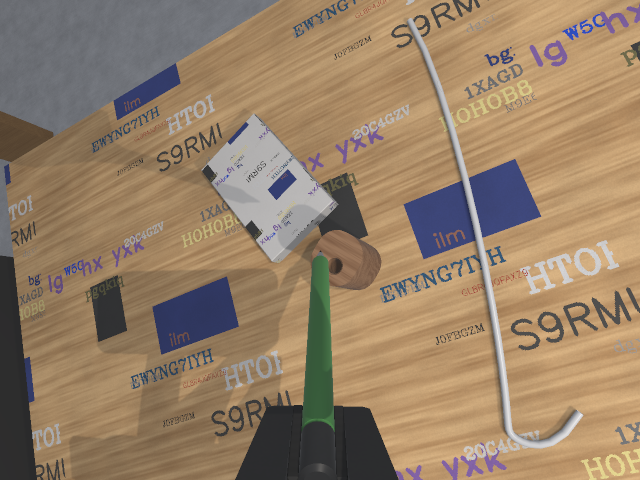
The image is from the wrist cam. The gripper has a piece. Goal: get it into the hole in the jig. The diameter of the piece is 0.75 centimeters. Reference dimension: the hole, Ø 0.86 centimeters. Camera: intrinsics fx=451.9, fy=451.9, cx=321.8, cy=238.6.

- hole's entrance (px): (333,265)
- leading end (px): (320,251)
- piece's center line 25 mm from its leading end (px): (320,269)
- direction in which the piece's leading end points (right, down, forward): [0.00, -0.30, 0.95]
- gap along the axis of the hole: 21.2 mm
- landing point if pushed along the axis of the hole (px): (335,256)

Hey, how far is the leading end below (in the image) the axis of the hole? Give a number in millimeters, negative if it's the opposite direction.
-4.9

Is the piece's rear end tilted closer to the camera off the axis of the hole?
yes

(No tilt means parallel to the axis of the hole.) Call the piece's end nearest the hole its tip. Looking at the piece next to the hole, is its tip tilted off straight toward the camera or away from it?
Its tip is tilted off away from the camera.

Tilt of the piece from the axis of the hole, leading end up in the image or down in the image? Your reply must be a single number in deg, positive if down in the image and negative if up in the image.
-19
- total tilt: 34°
